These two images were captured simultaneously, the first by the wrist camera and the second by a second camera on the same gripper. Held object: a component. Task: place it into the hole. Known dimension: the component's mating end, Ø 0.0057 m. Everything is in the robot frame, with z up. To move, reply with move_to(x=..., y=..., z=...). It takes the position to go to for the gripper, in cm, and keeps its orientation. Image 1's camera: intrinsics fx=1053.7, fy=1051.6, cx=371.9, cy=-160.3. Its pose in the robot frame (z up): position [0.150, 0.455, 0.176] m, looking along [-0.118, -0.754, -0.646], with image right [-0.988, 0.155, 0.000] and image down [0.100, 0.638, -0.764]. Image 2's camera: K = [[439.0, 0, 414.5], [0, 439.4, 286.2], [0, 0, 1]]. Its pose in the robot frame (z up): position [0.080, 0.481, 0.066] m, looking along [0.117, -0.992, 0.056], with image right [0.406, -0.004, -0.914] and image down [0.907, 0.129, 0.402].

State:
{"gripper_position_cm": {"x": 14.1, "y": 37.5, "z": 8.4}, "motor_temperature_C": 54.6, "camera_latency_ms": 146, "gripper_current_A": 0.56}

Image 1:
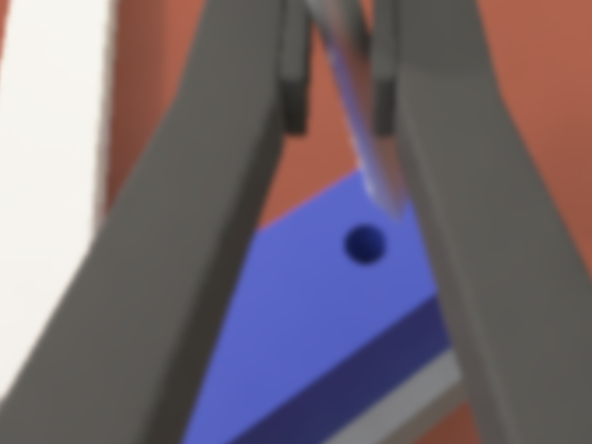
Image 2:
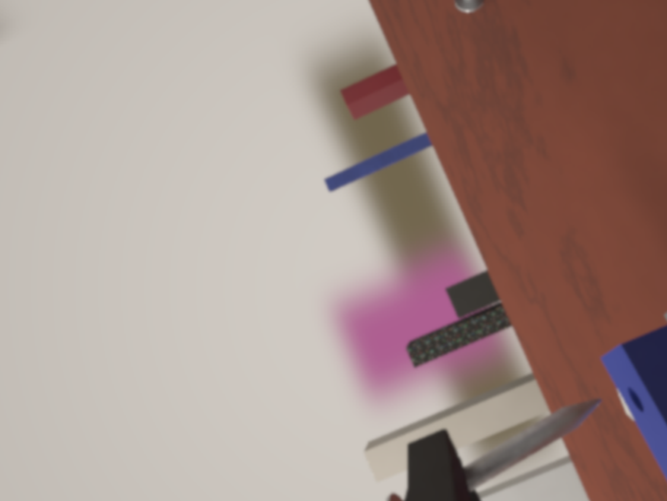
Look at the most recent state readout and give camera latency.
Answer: 146 ms
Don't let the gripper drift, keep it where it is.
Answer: move_to(x=14.1, y=37.5, z=8.4)
